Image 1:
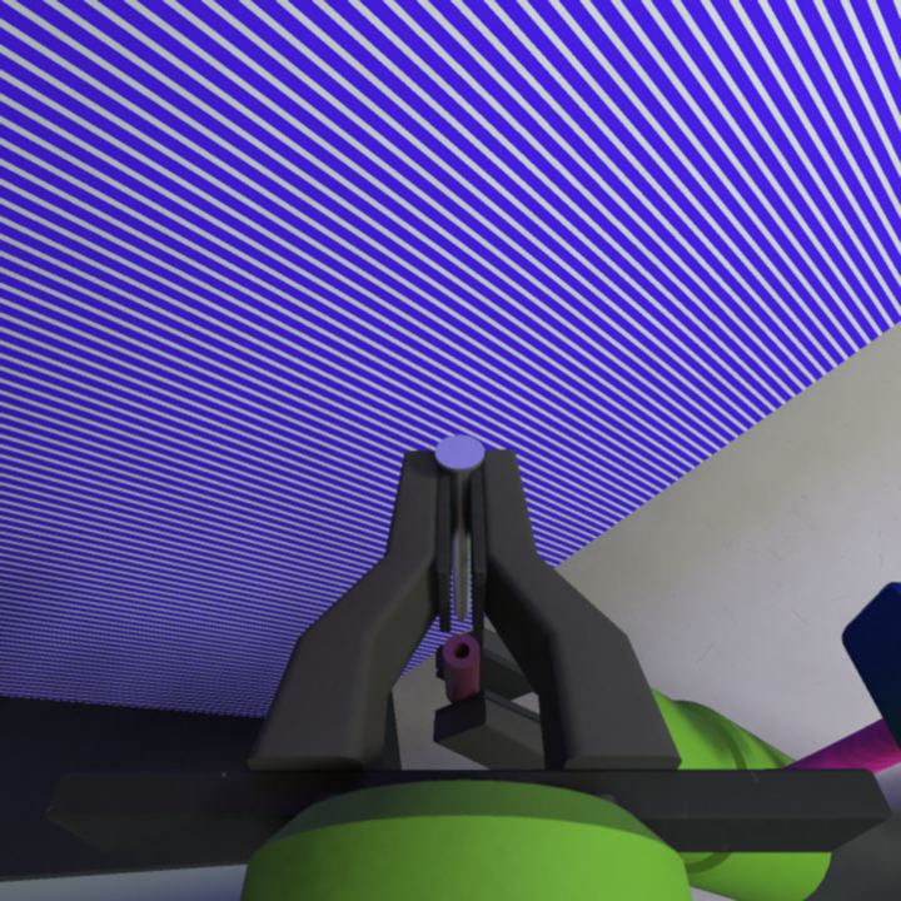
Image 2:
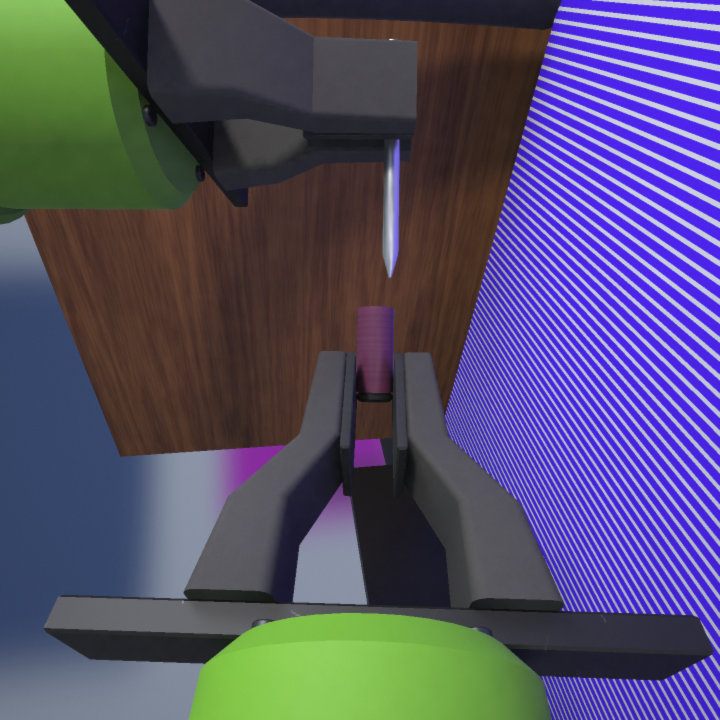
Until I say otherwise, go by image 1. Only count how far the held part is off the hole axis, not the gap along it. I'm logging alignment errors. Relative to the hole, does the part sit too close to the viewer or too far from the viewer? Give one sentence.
It sits too far from the viewer.

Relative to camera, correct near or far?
Near

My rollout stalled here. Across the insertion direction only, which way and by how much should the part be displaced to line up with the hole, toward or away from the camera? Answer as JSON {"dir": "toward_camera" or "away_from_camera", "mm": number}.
{"dir": "toward_camera", "mm": 4}
